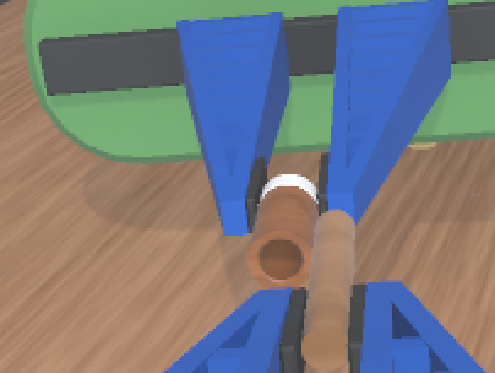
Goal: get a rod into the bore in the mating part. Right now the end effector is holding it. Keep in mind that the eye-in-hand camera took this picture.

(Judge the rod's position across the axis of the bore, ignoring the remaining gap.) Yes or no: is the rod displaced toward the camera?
Yes
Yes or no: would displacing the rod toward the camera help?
No
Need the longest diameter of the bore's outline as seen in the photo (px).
43 px
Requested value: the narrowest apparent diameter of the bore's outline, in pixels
39 px
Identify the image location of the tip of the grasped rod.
(335, 228)
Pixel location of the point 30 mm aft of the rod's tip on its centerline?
(327, 329)
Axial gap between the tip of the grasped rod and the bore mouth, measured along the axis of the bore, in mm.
10.0 mm
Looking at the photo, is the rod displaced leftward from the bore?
No
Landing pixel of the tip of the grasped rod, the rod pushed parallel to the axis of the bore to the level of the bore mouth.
(337, 200)
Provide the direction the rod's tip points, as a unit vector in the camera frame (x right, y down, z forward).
[0.05, -0.43, 0.90]
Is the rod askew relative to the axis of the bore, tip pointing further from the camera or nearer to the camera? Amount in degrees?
Further, 1.5°
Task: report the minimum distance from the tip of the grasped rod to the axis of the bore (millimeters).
12.6 mm
